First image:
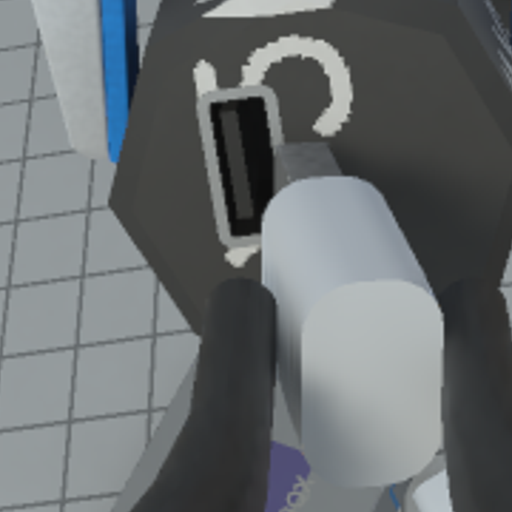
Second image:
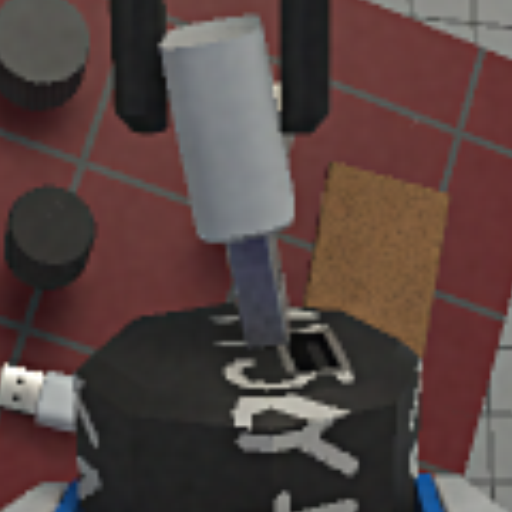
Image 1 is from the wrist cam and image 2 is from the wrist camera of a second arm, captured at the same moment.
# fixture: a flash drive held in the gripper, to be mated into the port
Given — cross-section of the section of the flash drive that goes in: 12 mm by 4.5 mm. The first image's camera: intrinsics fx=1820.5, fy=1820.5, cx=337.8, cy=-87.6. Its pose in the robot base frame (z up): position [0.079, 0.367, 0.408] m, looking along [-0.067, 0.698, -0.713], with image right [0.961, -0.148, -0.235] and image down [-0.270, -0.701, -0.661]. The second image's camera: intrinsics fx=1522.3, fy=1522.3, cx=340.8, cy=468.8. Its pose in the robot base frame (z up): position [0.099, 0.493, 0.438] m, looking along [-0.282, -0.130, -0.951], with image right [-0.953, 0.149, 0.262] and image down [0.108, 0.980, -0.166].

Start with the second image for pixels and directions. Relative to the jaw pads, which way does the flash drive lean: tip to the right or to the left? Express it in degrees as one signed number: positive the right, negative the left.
10
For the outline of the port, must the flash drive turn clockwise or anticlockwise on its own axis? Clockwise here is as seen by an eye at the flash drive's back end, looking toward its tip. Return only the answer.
Anticlockwise
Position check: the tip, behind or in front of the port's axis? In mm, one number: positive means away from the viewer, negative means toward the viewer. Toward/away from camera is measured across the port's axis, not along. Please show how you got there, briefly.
The second image: tip at [268, 329], port at [310, 351]
The first image: tip at [300, 210], port at [247, 167]
Let g be the gap along the axis, d the offset away from the second image's camera, and s the offset to the right in the second image
s ≈ -4.5 mm
In the second image it looks 2.3 mm out along the axis: 0.95 g + 0.32 d = 2.3
In the first image it looks 3.0 mm out along the axis: 0.38 g + 0.92 d + 0.13 s = 3.0
Solving: g = 1.3 mm, d = 3.4 mm
So: 3.4
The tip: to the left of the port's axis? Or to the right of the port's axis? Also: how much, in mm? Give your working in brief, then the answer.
Tip at [268, 329], port at [310, 351]
Gap along the axis ≈ 1.4 mm
Pushed straight in, it lands at [268, 341]
Its miss has a component of 42.2 px to the left
Scale that way ≈ 9.43 px/mm
Offset = 42.2 / 9.43 = 4.5 mm
So: Left, 4.5 mm
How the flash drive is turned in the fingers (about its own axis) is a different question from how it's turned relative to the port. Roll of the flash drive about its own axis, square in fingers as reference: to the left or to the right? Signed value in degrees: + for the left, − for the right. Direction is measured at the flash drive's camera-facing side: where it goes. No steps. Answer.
0
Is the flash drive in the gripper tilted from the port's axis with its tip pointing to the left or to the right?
Right
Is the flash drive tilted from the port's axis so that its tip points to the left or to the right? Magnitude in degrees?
Right, 10°
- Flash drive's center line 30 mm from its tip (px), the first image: [369, 376]
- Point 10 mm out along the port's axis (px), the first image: [241, 215]
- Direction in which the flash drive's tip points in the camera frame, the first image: [-0.17, -0.22, 0.96]
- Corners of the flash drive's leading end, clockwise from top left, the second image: [249, 314], [289, 307], [288, 344], [245, 351]
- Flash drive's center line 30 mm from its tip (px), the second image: [213, 44]
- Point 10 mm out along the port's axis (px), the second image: [311, 258]
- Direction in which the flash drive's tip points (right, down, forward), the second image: [0.16, 0.90, 0.41]
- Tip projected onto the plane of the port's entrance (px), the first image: [301, 203]
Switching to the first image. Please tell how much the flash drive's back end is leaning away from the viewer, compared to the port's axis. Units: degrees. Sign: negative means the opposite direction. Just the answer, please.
-2
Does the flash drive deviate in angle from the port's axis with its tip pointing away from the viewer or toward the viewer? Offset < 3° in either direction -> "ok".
ok
